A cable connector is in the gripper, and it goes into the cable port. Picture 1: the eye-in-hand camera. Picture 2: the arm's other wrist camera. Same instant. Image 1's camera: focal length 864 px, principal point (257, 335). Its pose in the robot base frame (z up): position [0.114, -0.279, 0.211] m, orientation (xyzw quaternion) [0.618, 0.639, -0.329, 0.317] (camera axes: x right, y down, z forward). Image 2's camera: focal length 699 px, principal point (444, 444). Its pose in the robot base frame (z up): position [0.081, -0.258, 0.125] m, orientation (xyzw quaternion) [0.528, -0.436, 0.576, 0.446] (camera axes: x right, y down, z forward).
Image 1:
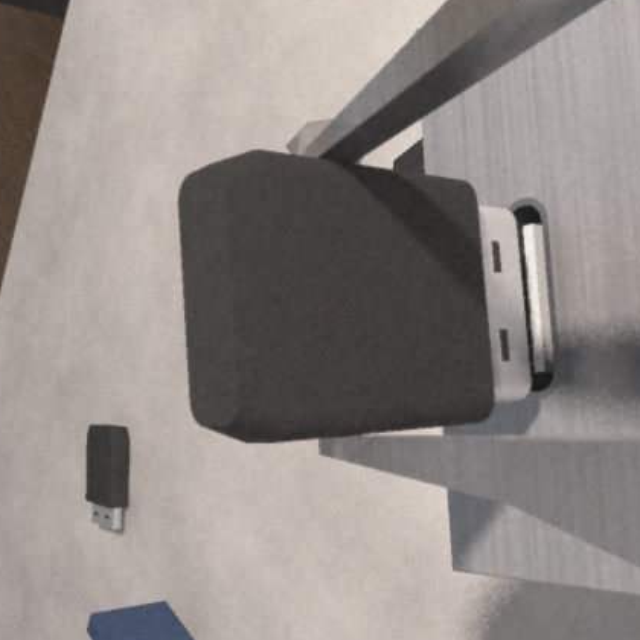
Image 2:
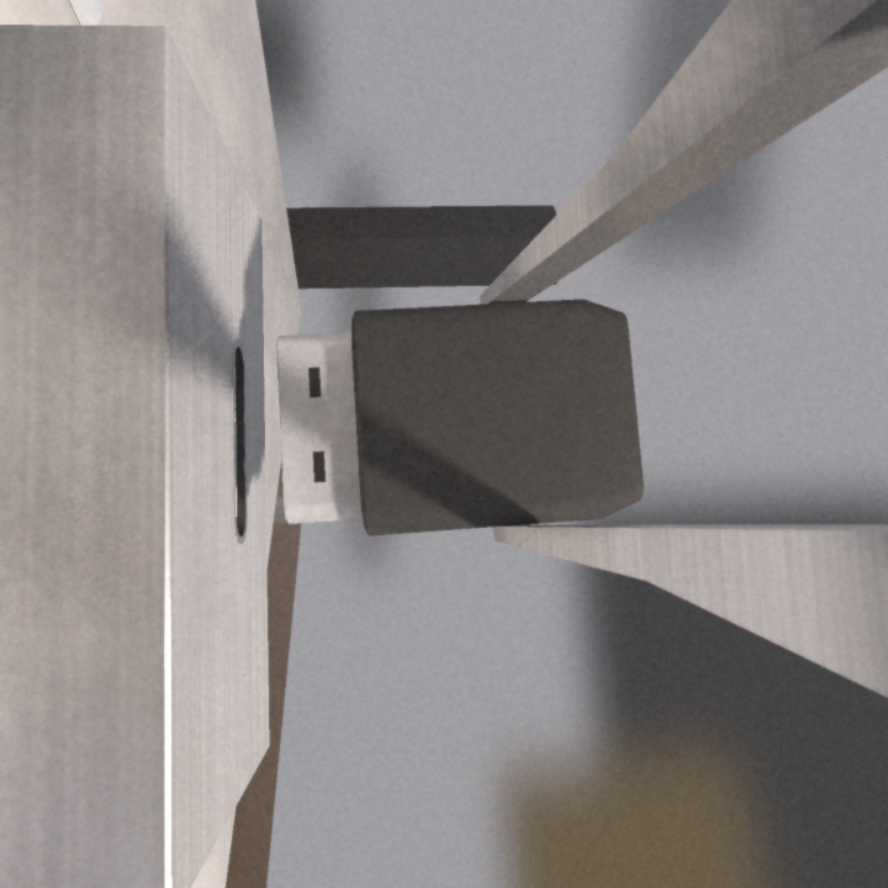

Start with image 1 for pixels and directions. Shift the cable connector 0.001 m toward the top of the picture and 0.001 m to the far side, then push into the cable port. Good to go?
Yes. It's already straight, so go ahead.
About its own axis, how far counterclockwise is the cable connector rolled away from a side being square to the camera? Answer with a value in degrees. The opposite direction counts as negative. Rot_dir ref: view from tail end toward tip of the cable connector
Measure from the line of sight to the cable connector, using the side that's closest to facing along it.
9
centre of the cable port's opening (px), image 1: (530, 297)
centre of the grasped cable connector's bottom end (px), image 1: (508, 304)
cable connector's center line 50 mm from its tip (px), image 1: (226, 296)
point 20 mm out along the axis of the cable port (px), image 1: (440, 289)
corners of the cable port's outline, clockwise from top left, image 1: (506, 211), (540, 202), (556, 388), (520, 391)
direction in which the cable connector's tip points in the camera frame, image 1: [0.81, 0.00, 0.59]
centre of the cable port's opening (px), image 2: (240, 440)
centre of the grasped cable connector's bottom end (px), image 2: (283, 429)
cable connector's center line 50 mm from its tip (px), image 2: (608, 408)
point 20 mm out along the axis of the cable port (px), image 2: (372, 436)
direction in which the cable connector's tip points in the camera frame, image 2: [-1.00, 0.06, -0.06]
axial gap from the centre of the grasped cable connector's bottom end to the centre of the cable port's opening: 0.007 m
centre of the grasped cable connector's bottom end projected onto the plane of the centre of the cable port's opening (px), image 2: (238, 430)
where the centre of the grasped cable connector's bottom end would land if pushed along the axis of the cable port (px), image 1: (536, 306)
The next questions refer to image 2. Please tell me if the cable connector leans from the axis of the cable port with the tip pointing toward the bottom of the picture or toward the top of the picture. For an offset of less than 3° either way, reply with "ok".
ok
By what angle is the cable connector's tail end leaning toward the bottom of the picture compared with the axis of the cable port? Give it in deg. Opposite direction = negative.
-2
